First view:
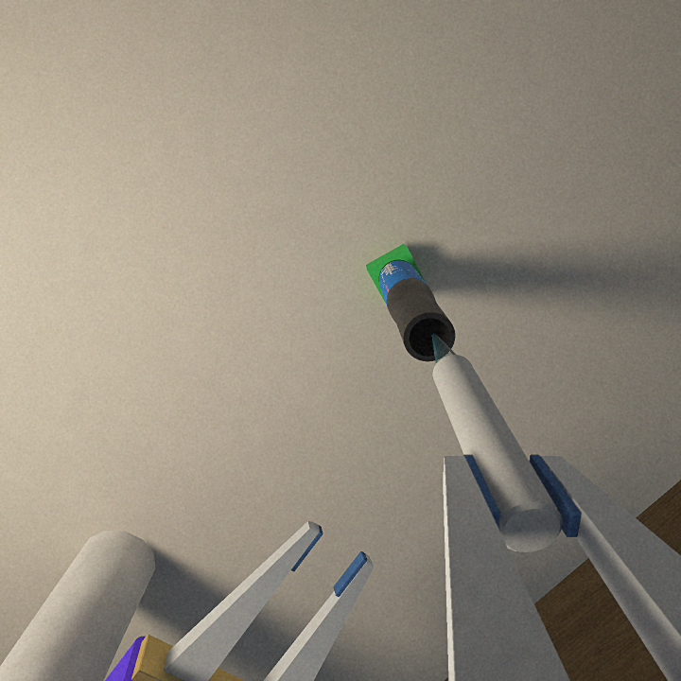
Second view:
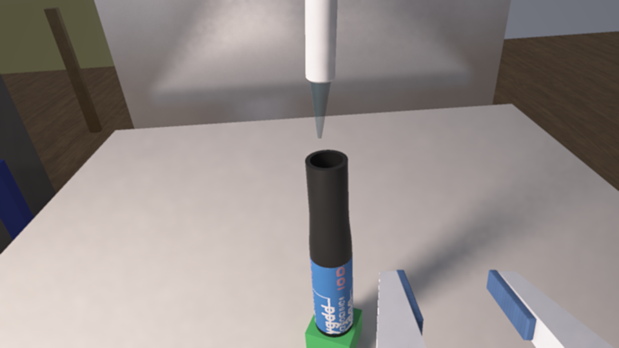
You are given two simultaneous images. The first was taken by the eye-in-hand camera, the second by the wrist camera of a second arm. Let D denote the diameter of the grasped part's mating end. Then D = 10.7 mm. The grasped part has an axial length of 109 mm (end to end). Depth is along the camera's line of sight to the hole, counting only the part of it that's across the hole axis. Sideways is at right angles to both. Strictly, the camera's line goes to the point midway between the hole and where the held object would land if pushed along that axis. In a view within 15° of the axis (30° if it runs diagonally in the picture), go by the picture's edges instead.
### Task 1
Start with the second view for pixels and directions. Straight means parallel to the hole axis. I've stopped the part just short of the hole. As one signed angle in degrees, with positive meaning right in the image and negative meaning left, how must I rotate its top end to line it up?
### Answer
-3°
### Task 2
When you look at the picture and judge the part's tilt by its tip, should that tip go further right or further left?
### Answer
The tip should go further right.
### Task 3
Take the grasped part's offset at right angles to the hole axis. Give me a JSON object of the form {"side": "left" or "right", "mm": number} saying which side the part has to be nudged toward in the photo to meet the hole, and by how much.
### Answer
{"side": "right", "mm": 3.1}
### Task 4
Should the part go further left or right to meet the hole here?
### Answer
right
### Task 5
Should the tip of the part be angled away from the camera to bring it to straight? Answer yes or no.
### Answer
no
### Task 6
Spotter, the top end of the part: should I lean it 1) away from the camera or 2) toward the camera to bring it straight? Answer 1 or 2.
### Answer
1
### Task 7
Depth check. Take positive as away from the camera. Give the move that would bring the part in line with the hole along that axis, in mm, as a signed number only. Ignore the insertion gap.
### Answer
-3.6
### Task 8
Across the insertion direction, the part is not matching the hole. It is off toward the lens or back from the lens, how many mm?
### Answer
Back from the lens, 3.6 mm.
